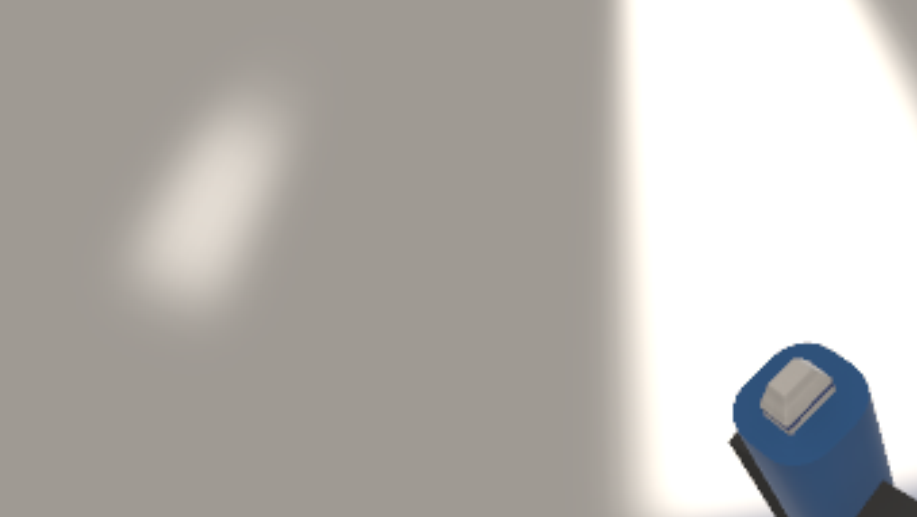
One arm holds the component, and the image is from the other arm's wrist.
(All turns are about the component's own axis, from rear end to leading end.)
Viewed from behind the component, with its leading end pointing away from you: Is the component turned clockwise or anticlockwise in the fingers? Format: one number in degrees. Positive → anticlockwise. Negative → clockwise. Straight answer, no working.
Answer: 8
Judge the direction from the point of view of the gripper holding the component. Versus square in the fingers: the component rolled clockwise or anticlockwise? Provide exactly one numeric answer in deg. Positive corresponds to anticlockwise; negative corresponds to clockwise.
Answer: 8
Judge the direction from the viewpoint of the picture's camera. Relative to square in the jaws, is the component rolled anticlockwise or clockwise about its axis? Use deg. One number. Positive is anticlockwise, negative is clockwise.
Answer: -8
